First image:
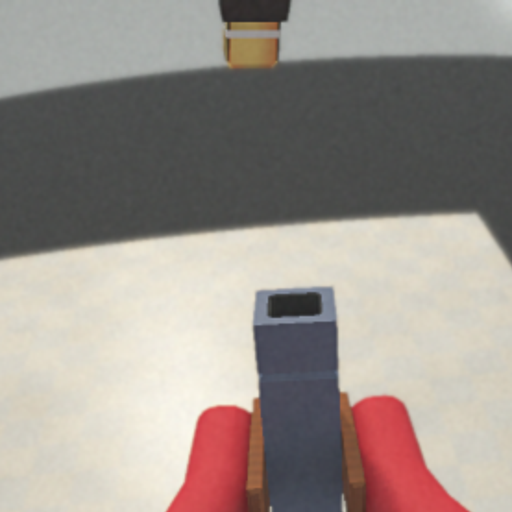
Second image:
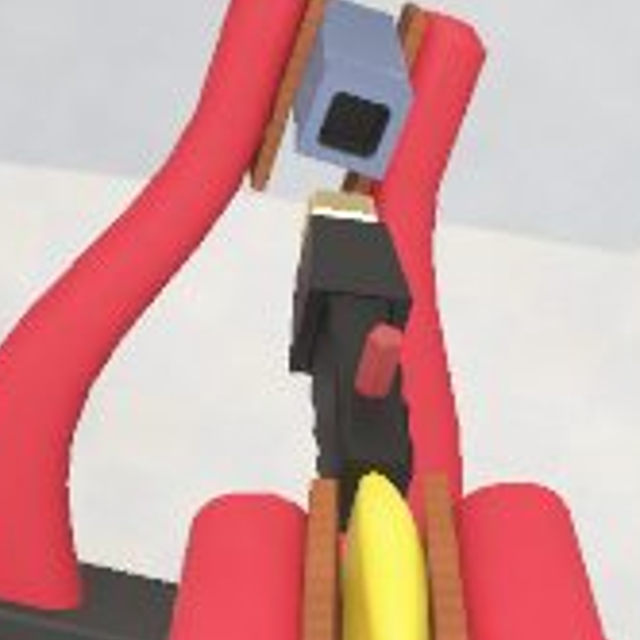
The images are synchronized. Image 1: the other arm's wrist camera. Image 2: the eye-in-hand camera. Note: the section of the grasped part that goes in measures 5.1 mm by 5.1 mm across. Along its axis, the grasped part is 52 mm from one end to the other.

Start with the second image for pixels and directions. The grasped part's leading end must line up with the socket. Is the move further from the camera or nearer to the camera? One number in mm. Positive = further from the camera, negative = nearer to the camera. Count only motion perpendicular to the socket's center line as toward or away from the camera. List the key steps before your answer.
The second image: tip at (336, 213), socket at (354, 126)
The first image: tip at (249, 60), socket at (294, 304)
Let g be the gap along the axis, d the offset away from the second image's camera, and s the offset to the right in the second image
s ≈ -2.4 mm
In the second image it looks 6.9 mm out along the axis: 0.34 g + 0.94 d + 0.02 s = 6.9
In the first image it looks 24.5 mm out along the axis: 0.9 g - 0.39 d + 0.18 s = 24.5
Solving: g = 26.7 mm, d = -2.3 mm
Answer: 2.3

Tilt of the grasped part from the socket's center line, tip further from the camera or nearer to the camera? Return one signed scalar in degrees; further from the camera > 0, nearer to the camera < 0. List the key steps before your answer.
If it were straight, the grasped part would be seen about 23° from end-on
It's seen about 36° from end-on
Its back end leans 36 - 23 = 13° further from the camera, so its tip points nearer to the camera
Answer: -13

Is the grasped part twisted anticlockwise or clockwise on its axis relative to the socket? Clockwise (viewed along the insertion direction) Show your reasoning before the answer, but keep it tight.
Across its tip, its midline runs from (309, 210) to (362, 216)
Matched to the socket, that would run from (310, 207) to (361, 219)
So it's rolled about 8° anticlockwise
Answer: Anticlockwise

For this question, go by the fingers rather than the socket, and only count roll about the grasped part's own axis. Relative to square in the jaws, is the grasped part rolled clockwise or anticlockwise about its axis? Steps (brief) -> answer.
Across its tip, its midline runs from (309, 210) to (362, 216)
Square in the fingers, that would run from (309, 215) to (363, 211)
So it's rolled about 14° clockwise
Answer: Clockwise

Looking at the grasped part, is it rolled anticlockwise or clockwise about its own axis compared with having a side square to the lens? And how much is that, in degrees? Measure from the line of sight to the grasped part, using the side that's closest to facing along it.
Clockwise, 17°
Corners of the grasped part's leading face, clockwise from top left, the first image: (226, 54), (269, 53), (274, 67), (229, 68)
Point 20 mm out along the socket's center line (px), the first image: (284, 125)
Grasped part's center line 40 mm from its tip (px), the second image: (379, 587)
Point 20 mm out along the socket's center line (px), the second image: (364, 204)
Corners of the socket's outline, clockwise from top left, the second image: (336, 92), (391, 109), (371, 159), (317, 143)
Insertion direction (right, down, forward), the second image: [-0.11, -0.58, 0.80]
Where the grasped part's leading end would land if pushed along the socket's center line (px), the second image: (327, 107)
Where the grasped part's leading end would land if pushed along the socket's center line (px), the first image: (266, 302)
